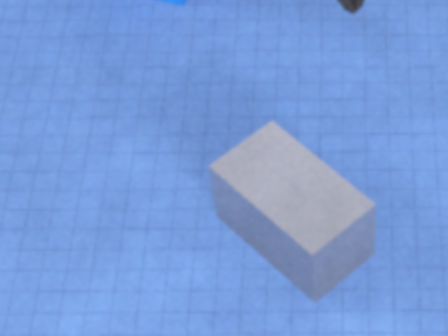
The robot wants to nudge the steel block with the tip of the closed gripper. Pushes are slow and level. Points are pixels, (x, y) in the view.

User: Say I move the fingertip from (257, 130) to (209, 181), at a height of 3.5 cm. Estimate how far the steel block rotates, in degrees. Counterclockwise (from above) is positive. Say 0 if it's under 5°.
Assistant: 7
